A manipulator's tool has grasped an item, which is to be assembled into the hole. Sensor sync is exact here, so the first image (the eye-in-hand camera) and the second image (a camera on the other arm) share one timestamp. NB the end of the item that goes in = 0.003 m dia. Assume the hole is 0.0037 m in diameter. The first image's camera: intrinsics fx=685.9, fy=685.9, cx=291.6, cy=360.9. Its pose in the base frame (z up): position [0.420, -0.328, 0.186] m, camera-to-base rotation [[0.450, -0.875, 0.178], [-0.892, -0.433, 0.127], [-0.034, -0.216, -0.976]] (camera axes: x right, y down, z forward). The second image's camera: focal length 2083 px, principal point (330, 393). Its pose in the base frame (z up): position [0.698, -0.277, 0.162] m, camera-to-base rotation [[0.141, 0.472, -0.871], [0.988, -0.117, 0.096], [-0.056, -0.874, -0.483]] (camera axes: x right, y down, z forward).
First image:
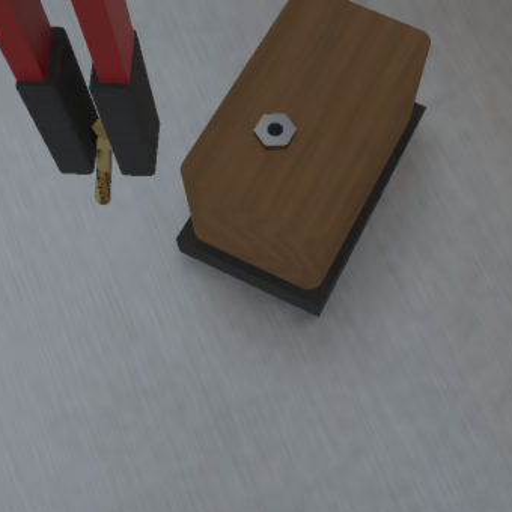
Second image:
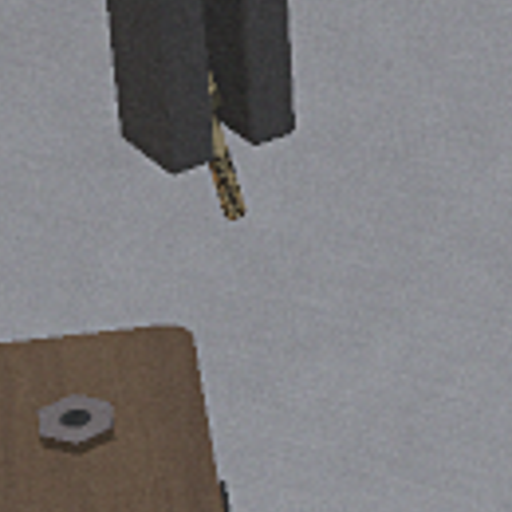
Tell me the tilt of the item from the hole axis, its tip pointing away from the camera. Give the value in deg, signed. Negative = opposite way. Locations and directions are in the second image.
11.6
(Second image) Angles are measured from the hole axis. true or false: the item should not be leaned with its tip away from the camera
true
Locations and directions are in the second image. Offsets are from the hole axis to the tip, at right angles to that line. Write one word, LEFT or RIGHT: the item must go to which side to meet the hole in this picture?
LEFT
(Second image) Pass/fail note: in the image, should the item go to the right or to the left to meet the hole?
To the left
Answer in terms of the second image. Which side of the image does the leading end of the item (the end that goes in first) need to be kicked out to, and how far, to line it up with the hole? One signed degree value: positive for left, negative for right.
9.9°
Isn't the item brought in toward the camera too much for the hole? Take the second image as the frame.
No
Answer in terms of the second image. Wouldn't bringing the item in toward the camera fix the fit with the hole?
Yes
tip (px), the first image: (103, 199)
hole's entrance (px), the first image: (275, 129)
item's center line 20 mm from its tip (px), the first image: (105, 133)
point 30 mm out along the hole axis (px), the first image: (274, 24)
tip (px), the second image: (235, 212)
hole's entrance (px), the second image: (75, 418)
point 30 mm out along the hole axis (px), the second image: (43, 185)
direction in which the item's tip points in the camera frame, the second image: [0.18, 0.65, 0.73]
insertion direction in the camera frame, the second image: [0.04, 0.81, 0.58]
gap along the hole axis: 4.2 mm
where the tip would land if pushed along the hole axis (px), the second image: (237, 241)
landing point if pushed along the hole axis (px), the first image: (107, 210)
